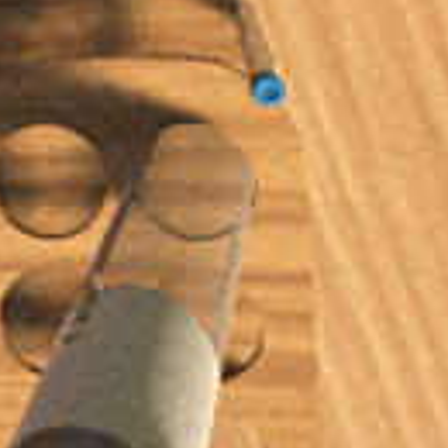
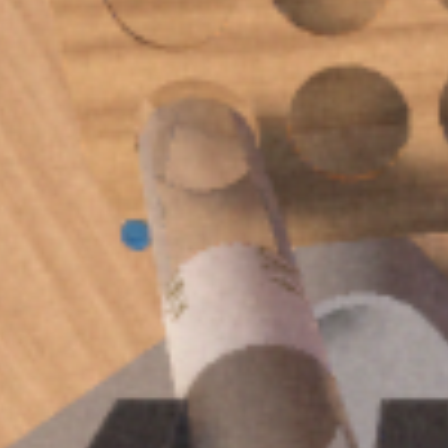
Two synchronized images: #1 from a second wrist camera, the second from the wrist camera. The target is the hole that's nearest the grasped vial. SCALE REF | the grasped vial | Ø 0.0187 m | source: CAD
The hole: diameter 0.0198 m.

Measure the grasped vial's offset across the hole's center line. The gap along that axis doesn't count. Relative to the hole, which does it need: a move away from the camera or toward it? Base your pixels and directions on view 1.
away

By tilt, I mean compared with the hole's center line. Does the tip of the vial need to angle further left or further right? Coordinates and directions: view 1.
Further left
